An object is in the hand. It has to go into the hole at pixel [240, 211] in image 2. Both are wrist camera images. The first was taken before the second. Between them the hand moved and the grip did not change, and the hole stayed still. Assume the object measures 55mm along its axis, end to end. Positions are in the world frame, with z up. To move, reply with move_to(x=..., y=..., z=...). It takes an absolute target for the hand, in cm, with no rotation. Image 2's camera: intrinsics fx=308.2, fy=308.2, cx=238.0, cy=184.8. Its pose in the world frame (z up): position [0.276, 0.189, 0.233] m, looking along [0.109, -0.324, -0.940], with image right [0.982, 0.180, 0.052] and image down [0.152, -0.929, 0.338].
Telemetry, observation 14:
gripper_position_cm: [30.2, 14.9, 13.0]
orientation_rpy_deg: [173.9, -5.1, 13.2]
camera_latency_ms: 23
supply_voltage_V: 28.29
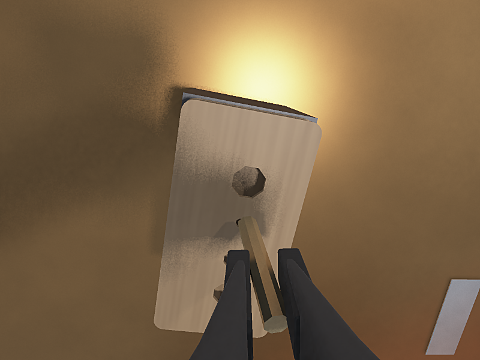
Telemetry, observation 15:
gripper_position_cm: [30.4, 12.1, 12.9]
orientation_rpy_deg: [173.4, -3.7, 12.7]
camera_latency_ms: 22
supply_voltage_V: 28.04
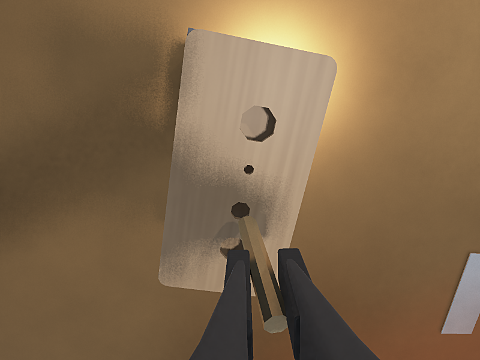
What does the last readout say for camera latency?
22 ms
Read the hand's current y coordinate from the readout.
12.1 cm
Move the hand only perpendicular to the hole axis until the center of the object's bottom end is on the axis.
move_to(x=30.1, y=12.3, z=12.9)
